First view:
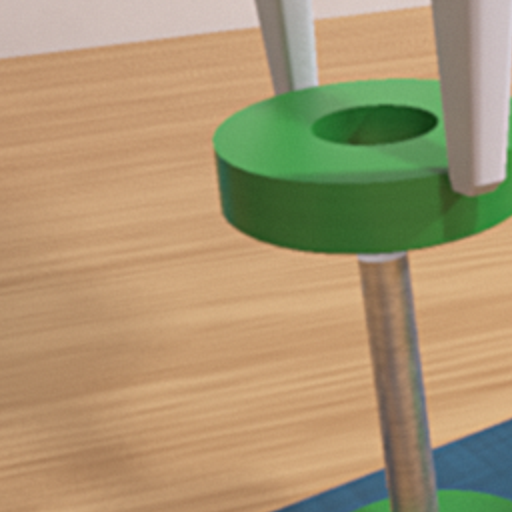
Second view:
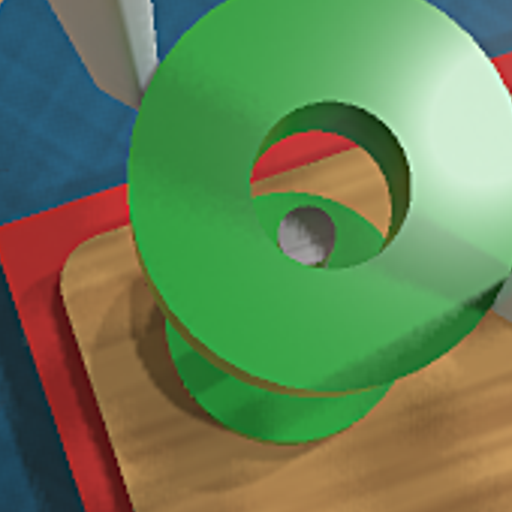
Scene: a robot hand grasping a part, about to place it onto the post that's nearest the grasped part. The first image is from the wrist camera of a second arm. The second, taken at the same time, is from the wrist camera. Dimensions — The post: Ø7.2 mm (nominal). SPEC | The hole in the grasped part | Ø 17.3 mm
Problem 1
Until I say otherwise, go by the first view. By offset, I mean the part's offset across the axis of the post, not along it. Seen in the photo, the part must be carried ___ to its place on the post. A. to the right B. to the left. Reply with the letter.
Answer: B

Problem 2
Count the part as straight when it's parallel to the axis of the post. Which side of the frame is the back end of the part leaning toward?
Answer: Right

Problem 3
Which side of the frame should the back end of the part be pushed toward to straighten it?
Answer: Left

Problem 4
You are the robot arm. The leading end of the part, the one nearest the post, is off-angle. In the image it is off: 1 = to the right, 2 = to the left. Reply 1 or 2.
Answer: 2

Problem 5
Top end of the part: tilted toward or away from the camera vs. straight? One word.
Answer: toward

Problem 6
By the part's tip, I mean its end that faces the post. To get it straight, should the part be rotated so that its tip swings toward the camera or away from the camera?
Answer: Toward the camera
